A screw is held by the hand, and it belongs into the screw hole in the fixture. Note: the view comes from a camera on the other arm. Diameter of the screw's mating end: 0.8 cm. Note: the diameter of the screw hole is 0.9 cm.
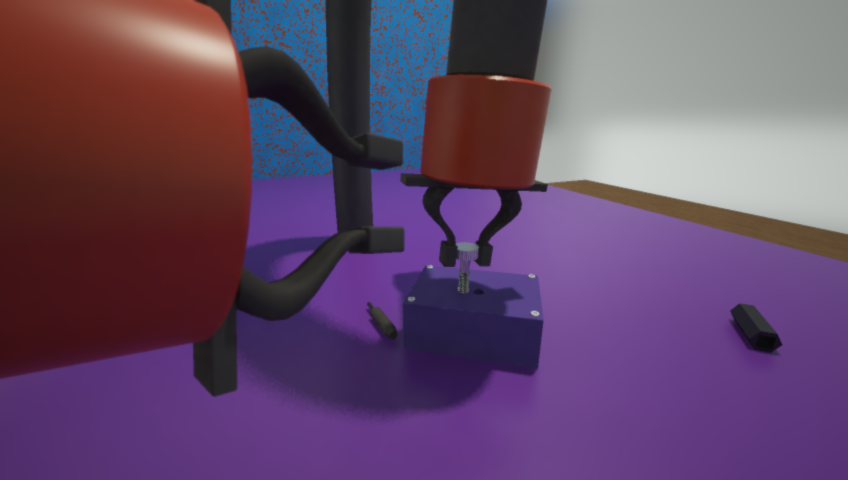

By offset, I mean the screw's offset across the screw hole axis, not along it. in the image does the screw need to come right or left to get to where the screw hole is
right
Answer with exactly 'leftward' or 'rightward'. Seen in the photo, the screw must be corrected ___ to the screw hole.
rightward
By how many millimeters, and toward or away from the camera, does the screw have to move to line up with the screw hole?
3.8 mm away from the camera.
